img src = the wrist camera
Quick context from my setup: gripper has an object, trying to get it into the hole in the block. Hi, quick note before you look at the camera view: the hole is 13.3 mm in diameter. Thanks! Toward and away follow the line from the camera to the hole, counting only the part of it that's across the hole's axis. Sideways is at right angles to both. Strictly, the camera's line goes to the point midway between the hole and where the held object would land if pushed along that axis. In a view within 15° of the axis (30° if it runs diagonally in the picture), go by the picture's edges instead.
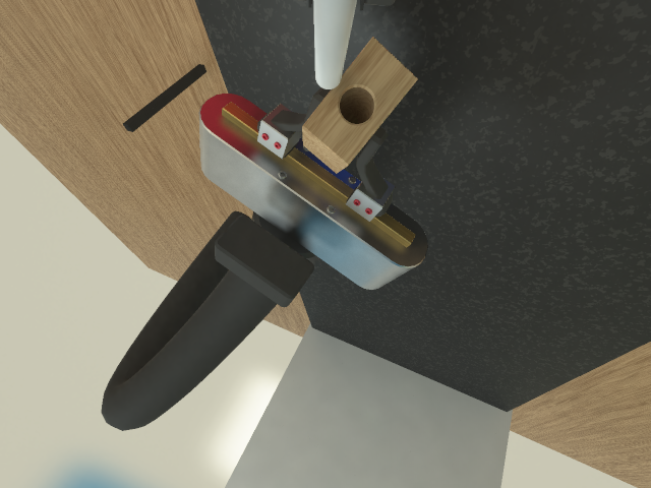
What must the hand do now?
Move the object 13.8 mm right and 5.4 mm to the near side. Then slide it straight in.
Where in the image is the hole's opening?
(357, 105)
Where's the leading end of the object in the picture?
(328, 76)
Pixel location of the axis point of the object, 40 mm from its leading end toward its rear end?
(333, 19)
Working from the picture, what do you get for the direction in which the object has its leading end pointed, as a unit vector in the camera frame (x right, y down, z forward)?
[-0.02, -0.15, 0.99]
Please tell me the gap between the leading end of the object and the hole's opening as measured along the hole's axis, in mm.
0.3 mm
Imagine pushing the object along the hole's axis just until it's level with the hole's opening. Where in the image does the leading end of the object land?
(328, 76)
